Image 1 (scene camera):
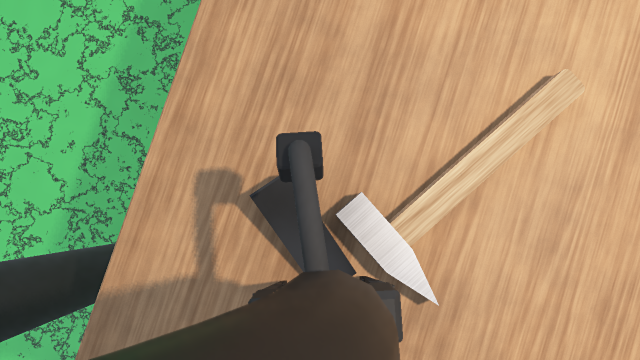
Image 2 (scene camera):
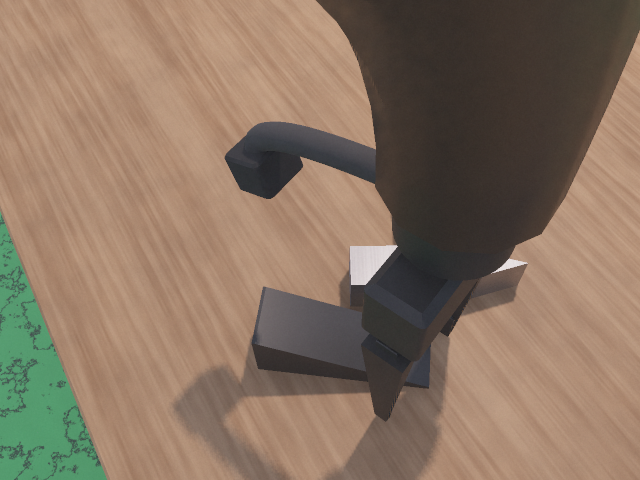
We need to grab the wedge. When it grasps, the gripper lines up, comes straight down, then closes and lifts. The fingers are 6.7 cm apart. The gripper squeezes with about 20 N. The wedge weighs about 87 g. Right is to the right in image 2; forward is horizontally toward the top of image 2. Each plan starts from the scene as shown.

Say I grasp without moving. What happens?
It slips out of the fingers as they lift.

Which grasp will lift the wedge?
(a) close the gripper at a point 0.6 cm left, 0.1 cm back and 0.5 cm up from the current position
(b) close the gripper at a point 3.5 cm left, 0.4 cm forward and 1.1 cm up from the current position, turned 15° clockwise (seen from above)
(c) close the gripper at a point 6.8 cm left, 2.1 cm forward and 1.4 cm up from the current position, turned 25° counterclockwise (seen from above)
(c)

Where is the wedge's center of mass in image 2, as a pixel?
(321, 339)

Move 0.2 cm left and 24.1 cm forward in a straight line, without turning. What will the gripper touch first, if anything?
The hammer

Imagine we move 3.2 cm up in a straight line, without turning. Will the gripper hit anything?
No.

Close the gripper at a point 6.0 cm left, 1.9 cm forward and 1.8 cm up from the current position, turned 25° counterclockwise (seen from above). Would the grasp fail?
No.
